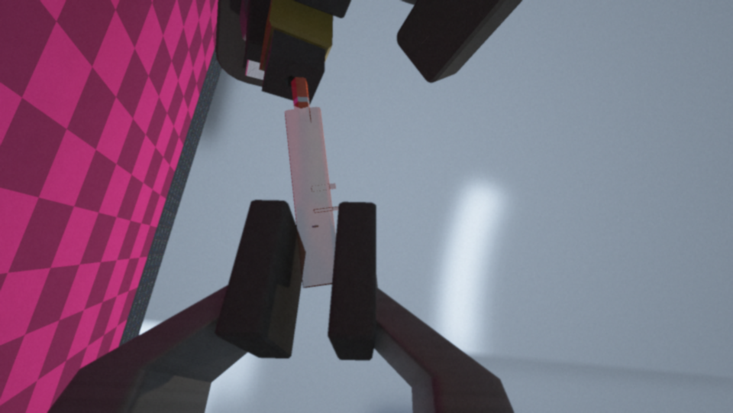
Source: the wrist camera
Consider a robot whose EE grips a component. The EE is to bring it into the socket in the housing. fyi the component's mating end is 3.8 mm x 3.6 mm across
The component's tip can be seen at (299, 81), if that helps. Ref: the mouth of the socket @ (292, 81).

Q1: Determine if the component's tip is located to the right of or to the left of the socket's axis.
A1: Right
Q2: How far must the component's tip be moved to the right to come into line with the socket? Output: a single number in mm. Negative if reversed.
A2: -1.8
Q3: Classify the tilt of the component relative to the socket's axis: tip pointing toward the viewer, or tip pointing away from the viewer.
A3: Toward
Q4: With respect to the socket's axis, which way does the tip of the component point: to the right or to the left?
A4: Left
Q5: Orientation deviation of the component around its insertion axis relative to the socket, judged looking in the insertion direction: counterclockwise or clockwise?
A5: counterclockwise
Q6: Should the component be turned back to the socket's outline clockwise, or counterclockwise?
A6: clockwise
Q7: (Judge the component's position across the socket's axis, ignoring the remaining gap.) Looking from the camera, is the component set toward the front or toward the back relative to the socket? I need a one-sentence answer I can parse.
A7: It is set toward the front.
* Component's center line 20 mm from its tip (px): (308, 161)
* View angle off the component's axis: 60°
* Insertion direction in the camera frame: [-0.03, -0.91, 0.42]
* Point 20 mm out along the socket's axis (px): (286, 141)
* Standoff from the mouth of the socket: 8.0 mm
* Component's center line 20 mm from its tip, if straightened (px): (293, 149)
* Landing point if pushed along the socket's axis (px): (301, 57)
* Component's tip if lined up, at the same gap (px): (289, 104)
